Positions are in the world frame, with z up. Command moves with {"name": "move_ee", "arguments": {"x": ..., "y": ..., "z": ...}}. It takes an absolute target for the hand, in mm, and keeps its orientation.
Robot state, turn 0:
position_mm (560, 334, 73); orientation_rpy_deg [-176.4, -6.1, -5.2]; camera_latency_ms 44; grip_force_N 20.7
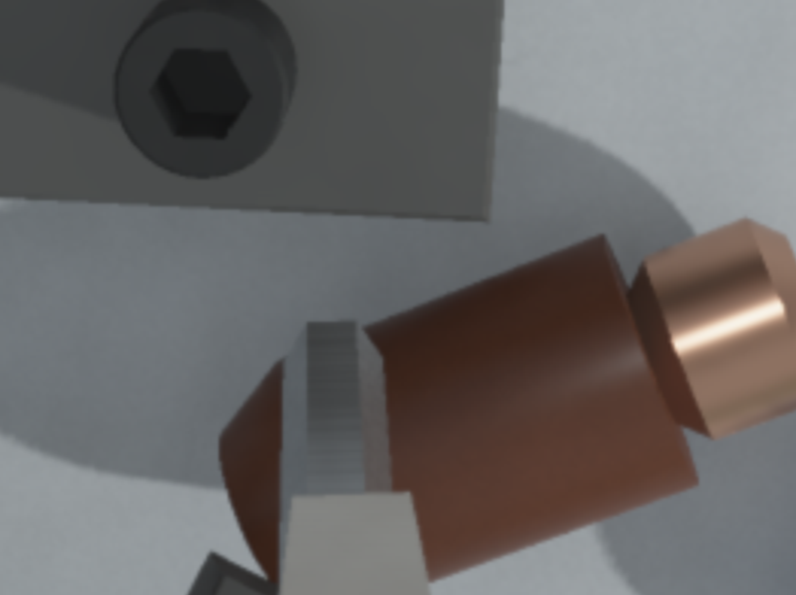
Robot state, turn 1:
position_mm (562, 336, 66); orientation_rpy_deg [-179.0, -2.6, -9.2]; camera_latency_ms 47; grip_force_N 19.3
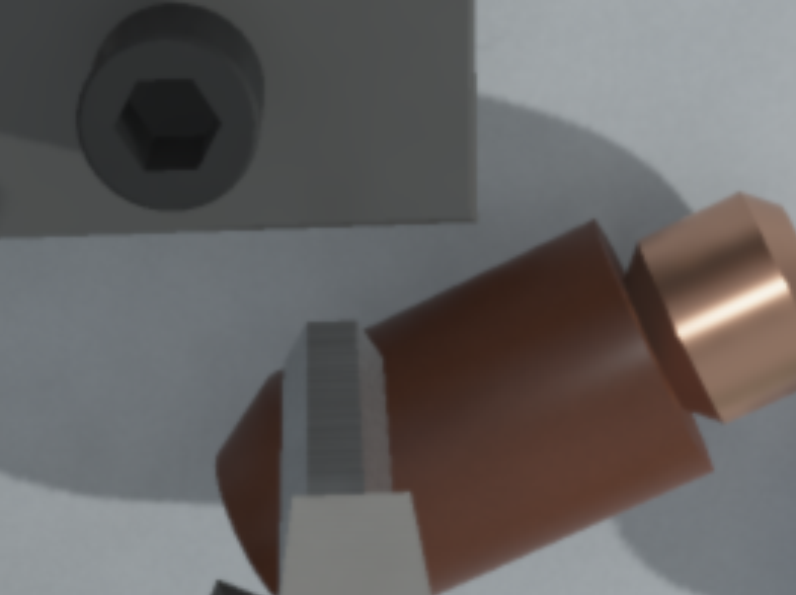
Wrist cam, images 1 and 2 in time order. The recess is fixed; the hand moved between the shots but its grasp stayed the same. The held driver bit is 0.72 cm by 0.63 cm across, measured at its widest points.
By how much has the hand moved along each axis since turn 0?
(2, 2, -7)
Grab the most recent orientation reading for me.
[-179.0, -2.6, -9.2]
